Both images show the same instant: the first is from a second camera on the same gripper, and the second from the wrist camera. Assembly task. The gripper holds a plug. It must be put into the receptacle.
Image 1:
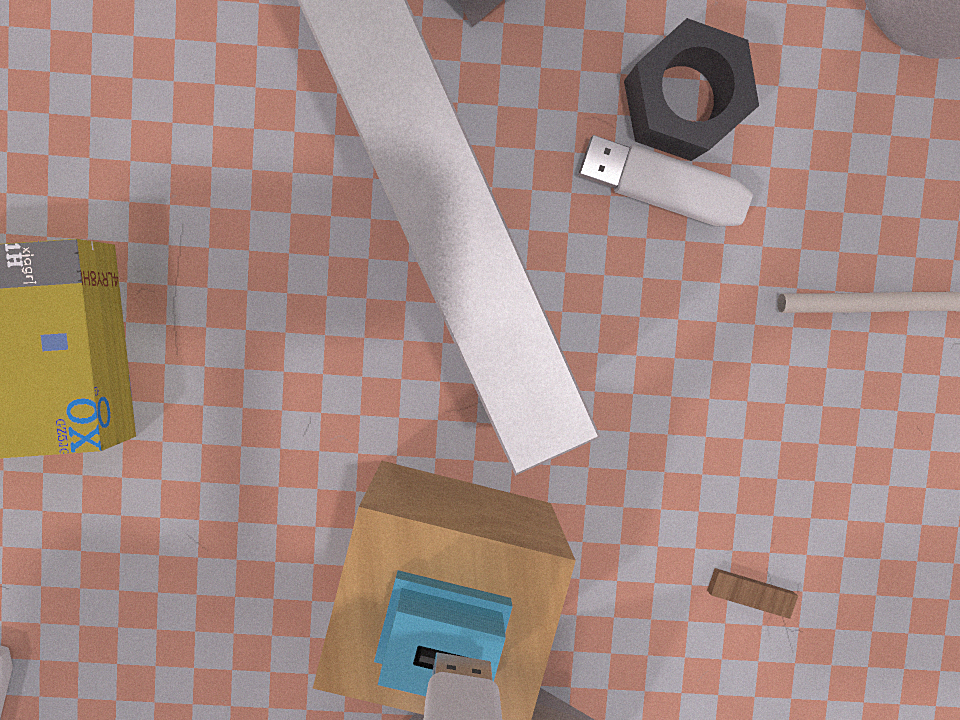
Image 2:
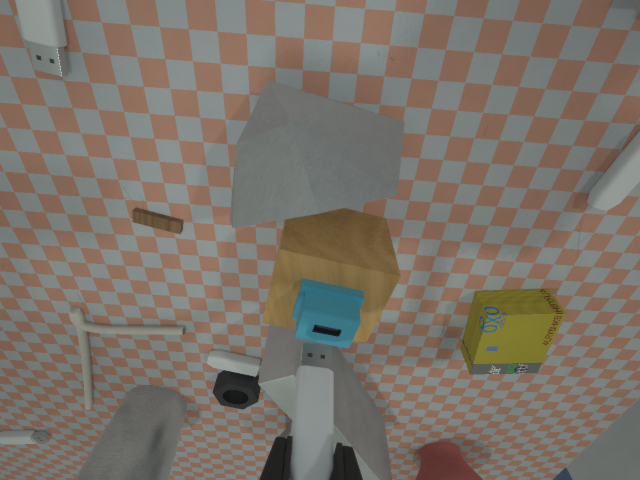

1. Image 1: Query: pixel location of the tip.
(461, 666)

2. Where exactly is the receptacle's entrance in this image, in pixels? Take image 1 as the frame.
(441, 661)

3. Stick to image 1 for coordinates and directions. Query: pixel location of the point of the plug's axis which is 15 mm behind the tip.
(462, 704)

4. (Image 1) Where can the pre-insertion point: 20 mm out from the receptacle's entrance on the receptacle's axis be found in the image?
(438, 712)

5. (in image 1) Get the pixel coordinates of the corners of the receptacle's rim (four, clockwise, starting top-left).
(417, 645), (470, 657), (465, 677), (412, 665)

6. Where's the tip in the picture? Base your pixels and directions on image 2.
(316, 347)

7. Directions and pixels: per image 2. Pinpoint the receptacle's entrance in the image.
(326, 330)

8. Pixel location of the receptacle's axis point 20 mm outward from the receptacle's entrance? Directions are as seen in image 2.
(326, 371)

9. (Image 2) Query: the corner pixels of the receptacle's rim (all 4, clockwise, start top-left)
(314, 324), (342, 329), (338, 336), (311, 331)

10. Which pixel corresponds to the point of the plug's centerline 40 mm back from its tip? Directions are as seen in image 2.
(311, 449)

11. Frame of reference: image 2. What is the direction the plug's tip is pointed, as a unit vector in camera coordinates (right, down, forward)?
[0.03, -0.59, 0.81]

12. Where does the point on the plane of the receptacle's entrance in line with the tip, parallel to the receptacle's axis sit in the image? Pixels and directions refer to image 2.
(316, 334)

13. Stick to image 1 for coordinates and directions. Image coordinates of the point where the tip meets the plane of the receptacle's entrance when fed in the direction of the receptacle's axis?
(461, 650)

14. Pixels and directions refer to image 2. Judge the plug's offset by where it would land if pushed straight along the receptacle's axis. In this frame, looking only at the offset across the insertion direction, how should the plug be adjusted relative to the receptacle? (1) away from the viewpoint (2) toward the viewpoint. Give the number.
2

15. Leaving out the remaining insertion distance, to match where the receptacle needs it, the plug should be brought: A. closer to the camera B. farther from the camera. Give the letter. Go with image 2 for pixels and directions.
A

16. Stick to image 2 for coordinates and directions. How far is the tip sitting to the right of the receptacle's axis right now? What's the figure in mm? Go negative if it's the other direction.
-4.5

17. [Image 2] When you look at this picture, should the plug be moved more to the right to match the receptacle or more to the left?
right

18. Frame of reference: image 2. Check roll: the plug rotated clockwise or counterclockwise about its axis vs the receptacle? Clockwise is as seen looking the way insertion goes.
Counterclockwise

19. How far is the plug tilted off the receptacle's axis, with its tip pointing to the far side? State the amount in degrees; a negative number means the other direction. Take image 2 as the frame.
-1
